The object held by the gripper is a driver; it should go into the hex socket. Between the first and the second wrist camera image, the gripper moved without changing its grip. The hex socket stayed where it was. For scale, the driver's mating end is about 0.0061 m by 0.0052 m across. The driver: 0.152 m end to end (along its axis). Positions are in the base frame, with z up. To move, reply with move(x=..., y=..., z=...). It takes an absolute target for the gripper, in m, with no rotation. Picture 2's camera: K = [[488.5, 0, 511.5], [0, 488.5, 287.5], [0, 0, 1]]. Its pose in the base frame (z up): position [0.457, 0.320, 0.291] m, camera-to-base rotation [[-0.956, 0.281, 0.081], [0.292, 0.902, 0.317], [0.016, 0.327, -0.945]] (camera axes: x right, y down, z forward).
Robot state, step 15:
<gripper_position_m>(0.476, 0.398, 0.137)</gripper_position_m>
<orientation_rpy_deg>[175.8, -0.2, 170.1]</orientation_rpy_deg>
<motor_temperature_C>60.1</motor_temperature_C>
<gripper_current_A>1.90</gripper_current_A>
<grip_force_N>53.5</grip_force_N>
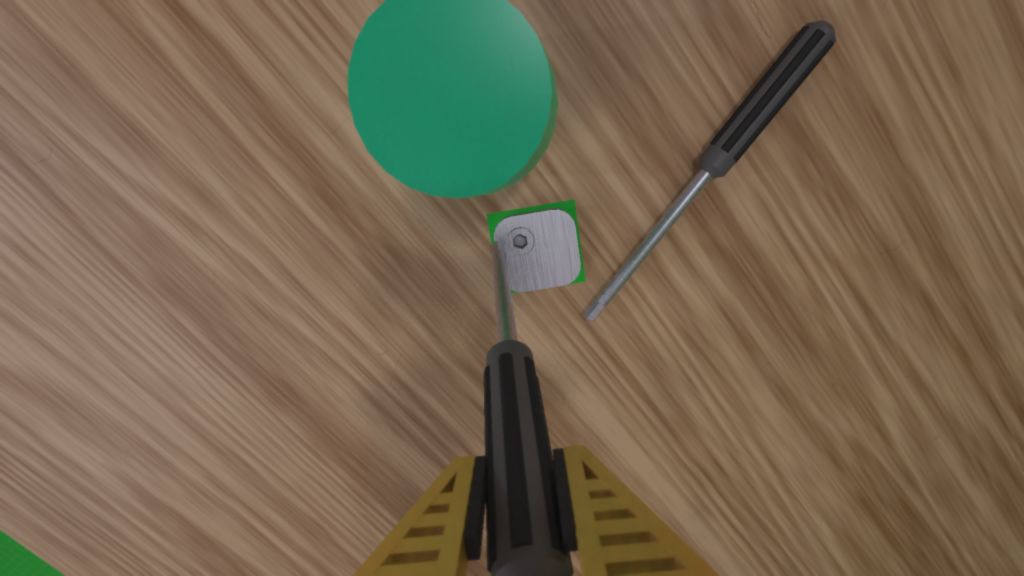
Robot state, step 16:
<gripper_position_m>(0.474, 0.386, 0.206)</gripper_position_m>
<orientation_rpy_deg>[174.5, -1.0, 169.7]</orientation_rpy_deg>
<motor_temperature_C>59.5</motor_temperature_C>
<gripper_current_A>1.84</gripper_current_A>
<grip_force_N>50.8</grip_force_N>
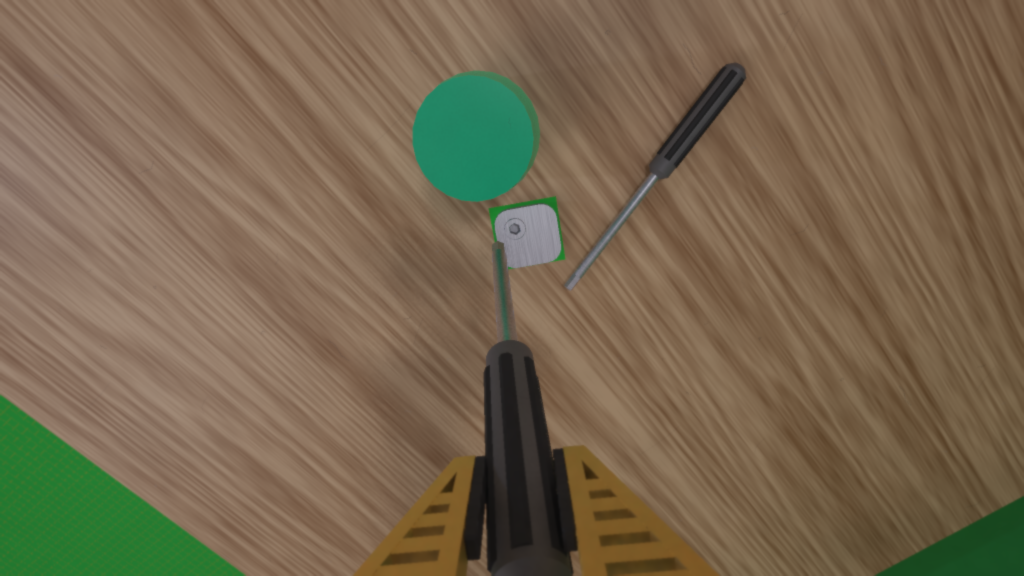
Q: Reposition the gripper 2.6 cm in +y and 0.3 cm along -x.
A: move(x=0.471, y=0.412, z=0.206)
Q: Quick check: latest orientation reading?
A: [174.5, -1.0, 169.7]
